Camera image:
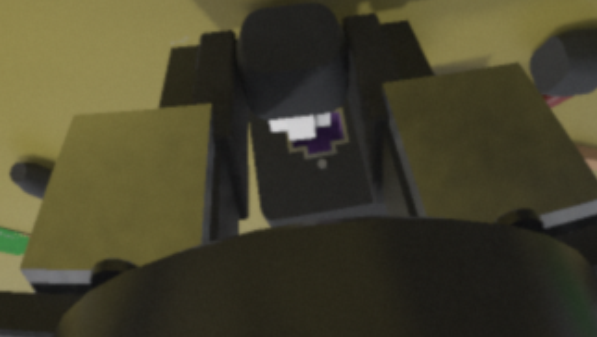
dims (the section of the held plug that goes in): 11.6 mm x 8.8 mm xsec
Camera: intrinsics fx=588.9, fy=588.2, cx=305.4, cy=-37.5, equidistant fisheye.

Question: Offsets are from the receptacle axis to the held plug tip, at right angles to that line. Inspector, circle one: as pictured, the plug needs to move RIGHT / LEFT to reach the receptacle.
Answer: Right

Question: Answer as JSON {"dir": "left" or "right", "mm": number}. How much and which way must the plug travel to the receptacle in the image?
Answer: {"dir": "right", "mm": 3}

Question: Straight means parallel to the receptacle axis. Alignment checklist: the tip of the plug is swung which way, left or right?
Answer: left

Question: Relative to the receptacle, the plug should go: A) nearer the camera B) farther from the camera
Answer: B

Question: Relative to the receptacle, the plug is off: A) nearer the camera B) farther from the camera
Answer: A
